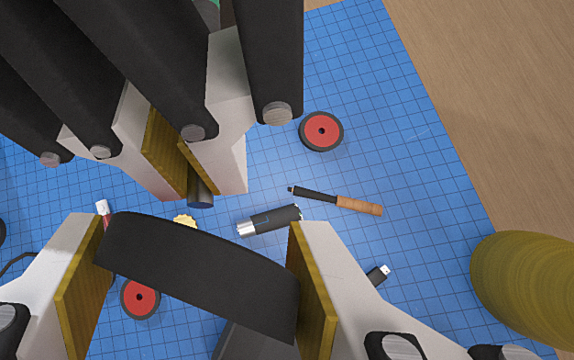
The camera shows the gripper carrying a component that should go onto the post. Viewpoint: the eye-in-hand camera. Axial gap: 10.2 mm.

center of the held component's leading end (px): [199, 248]
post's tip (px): [200, 205]
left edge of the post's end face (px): [186, 205]
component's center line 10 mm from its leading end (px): [187, 291]
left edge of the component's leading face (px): [115, 217]
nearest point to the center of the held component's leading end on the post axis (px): [200, 247]
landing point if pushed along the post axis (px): [199, 206]
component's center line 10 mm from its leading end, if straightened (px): [199, 294]

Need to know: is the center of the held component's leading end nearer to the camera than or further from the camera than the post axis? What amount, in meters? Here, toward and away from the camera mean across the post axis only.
0.001 m further

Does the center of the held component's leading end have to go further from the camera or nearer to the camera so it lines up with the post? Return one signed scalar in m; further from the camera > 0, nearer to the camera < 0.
-0.001

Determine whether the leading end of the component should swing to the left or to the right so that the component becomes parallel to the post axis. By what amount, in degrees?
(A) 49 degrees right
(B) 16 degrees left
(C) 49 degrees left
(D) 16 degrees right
B

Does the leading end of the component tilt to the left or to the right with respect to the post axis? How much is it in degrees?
16 degrees right
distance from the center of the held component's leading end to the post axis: 0.001 m
